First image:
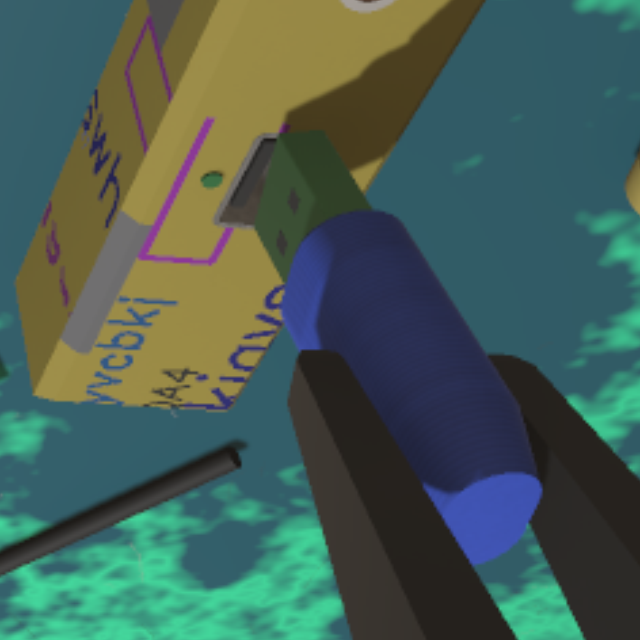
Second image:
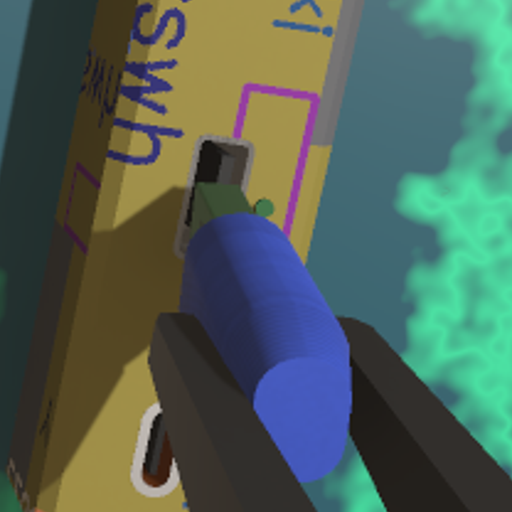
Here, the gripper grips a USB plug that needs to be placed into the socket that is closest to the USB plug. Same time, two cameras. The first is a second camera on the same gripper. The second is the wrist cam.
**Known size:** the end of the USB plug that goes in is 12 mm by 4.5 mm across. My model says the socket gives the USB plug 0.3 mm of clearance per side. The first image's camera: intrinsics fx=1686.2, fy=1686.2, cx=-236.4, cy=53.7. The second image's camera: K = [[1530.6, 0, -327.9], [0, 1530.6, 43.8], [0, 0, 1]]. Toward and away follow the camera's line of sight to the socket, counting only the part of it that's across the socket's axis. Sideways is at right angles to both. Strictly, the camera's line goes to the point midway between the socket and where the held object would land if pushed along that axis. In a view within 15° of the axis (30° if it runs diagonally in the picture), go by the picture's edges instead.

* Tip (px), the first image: (287, 178)
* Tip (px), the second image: (211, 235)
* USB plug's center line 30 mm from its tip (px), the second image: (275, 370)
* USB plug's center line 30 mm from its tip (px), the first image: (432, 430)
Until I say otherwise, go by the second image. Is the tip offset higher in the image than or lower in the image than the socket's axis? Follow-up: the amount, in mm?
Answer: Lower, 3 mm
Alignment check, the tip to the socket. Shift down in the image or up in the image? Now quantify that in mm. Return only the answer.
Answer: Up, 3 mm
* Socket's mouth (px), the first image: (265, 182)
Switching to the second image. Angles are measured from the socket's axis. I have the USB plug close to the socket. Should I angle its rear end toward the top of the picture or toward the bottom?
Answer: Top
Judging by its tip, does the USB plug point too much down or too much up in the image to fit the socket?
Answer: up
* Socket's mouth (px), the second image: (213, 199)
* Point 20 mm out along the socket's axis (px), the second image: (281, 253)
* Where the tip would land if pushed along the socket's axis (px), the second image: (204, 229)
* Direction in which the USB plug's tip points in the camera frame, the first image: [-0.14, -0.61, 0.78]
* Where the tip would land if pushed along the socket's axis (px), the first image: (281, 159)
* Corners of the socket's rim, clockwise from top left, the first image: (263, 136), (315, 141), (266, 225), (217, 221)
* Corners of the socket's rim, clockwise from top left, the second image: (202, 139), (250, 146), (225, 259), (178, 252)
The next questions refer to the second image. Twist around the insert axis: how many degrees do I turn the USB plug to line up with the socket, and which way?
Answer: 7°, clockwise
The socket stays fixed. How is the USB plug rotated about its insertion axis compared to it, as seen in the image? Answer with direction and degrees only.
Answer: counterclockwise 7 degrees
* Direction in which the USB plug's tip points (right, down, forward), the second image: [0.15, -0.27, 0.95]
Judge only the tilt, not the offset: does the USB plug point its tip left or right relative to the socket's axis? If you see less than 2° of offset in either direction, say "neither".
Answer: Right
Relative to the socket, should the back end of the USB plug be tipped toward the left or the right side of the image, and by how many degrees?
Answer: Toward the right side, 7 degrees
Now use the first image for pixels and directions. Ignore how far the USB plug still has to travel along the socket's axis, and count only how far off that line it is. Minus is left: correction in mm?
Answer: -2 mm
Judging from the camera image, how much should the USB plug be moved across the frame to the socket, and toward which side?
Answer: 2 mm toward the left
